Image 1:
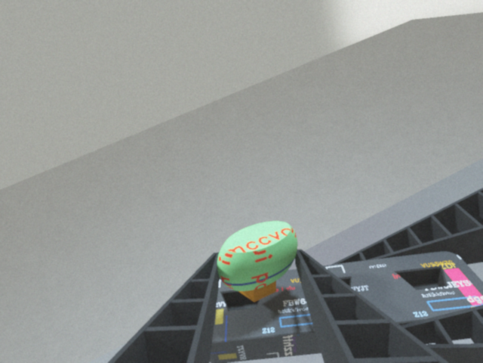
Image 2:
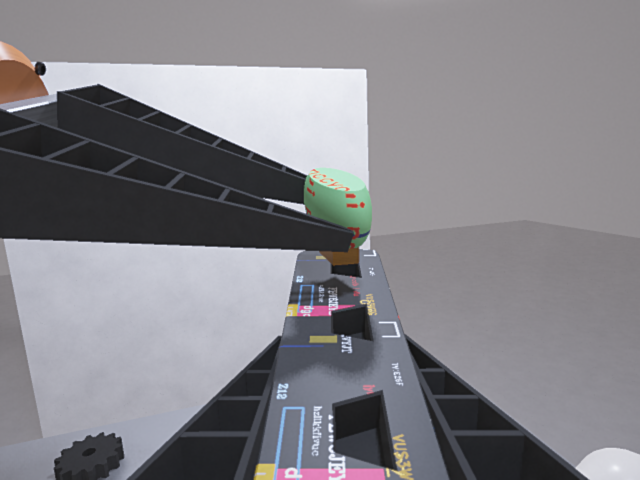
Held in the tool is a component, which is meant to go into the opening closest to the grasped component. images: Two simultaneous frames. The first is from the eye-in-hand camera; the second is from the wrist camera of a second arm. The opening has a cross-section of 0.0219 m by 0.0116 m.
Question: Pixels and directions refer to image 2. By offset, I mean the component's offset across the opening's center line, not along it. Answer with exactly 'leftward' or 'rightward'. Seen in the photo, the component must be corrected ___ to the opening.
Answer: rightward

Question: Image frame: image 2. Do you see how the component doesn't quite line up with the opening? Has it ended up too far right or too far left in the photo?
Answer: It's ended up too far left.

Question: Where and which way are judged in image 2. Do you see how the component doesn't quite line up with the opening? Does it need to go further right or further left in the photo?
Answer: It needs to go further right.

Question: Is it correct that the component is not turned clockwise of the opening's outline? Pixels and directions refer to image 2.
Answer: Yes

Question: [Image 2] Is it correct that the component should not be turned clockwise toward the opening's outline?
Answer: No

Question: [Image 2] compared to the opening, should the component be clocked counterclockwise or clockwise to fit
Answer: clockwise

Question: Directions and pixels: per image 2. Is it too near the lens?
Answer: Yes

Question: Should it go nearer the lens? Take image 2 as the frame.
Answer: No

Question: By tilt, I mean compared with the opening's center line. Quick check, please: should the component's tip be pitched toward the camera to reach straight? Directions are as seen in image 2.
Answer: Yes

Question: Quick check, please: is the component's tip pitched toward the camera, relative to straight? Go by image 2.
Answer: No

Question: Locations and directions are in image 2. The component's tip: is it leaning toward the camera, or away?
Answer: away
